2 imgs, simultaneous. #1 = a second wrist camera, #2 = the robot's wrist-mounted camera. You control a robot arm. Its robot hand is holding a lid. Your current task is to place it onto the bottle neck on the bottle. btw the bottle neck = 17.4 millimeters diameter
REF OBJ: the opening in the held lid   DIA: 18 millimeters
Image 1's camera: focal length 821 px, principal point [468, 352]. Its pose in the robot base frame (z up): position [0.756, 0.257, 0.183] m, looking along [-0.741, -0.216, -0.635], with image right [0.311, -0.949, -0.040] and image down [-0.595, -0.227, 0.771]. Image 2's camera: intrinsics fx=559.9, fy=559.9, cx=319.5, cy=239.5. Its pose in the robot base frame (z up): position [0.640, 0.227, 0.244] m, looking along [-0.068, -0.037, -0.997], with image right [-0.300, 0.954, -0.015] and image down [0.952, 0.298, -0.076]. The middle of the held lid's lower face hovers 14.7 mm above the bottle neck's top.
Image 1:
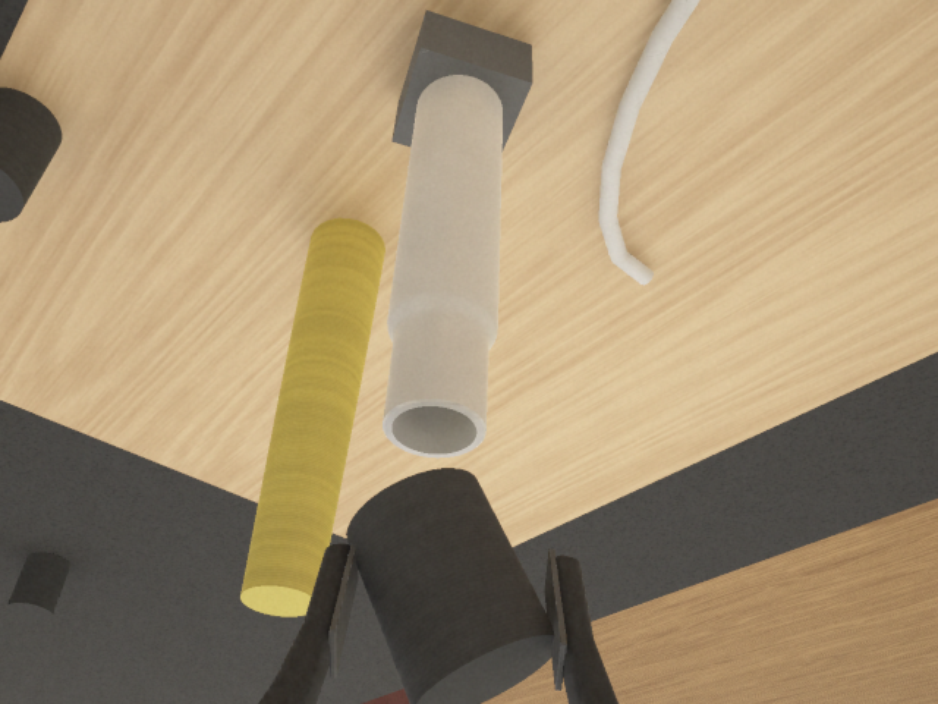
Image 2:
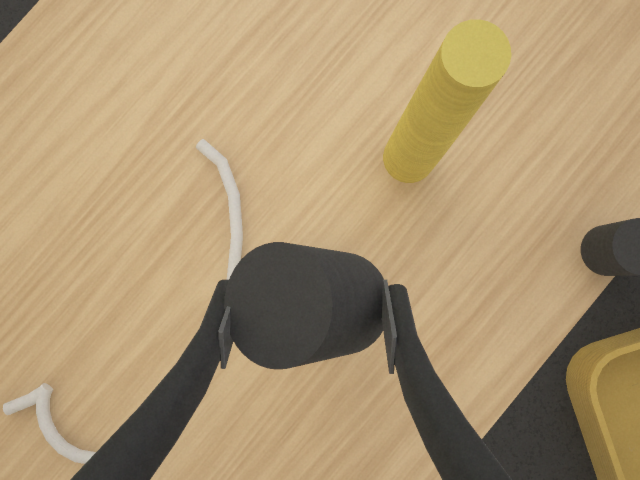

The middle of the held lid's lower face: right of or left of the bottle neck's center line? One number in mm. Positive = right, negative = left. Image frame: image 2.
+2.3
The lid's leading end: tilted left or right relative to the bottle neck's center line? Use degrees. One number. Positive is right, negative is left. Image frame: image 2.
+26
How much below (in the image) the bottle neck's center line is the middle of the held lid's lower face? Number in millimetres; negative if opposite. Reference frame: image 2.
-0.4
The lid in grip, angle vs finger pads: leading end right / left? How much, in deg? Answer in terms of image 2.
Right, 27°
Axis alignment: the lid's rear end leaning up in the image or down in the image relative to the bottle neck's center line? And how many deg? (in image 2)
Up, 1°
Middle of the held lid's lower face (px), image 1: [413, 510]
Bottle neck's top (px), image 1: [434, 431]
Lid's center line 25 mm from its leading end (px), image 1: [480, 659]
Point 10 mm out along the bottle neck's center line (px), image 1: [430, 483]
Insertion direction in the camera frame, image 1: [0.04, -0.77, 0.64]
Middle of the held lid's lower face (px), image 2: [342, 302]
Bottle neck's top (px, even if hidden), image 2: [331, 302]
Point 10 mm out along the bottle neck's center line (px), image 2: [332, 304]
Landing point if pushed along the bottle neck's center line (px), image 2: [341, 300]
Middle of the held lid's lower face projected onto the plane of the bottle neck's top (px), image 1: [420, 431]
